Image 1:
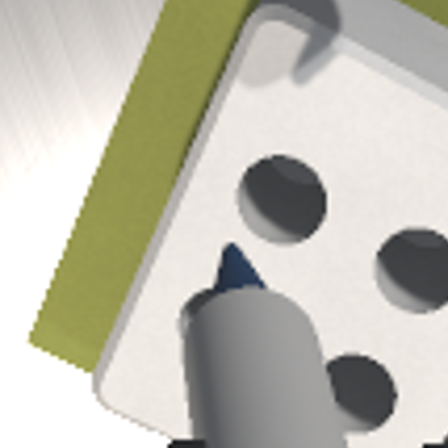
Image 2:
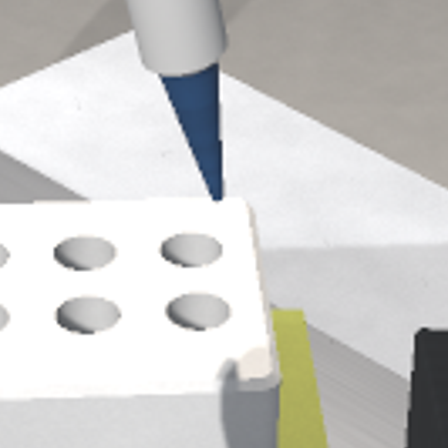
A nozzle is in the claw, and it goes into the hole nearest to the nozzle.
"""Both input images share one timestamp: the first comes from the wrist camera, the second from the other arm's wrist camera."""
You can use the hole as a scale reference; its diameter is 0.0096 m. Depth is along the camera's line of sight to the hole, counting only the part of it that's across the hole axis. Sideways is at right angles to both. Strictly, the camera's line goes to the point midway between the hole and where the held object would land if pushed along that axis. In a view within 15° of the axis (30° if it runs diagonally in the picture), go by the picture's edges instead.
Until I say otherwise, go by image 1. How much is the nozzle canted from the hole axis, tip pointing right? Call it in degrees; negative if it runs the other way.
-12

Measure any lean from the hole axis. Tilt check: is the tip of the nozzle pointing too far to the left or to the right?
left

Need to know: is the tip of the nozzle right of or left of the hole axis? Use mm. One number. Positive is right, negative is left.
-3

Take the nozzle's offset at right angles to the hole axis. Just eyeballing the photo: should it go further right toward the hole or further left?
It should go further right.
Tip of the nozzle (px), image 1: (231, 251)
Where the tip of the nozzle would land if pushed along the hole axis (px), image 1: (257, 195)
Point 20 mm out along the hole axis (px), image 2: (200, 193)
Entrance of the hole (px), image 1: (281, 200)
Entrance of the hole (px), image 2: (198, 311)
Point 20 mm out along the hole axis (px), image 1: (257, 261)
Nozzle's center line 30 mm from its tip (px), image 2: (175, 12)
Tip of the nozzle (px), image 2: (217, 197)
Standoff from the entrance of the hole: 19 mm
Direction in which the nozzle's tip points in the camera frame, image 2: [0.20, 0.67, 0.72]
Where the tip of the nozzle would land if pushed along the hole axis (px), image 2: (215, 307)
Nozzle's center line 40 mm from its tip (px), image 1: (266, 432)

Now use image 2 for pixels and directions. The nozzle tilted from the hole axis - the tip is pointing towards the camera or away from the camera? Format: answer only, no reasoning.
Away

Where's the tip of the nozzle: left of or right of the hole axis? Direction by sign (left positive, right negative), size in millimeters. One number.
-2

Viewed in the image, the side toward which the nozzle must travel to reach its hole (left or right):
Left
